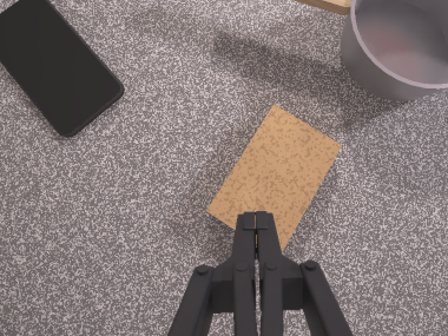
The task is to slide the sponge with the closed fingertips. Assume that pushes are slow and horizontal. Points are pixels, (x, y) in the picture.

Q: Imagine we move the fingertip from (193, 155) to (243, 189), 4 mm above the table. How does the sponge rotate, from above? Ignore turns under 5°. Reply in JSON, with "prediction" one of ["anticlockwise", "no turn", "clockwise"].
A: {"prediction": "anticlockwise"}
